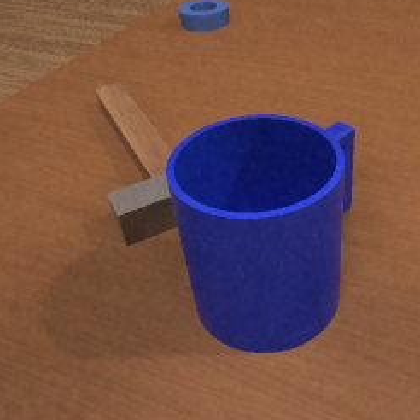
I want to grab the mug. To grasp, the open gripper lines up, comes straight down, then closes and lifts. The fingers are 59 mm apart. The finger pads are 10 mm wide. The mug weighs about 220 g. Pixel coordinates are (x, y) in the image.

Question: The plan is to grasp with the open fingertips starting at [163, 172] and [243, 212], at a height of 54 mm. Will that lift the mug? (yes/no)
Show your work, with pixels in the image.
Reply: Way in: clear.
The fingers overlap it by 35 mm from their tips.
Width at the pads: 3 mm
Once gripped, the pads press on it head-on.
Weight: about 220 g
Center of mass: [271, 235], 39 mm horizontally from the middle of where it's gripped
The pads can hold that.
Answer: yes
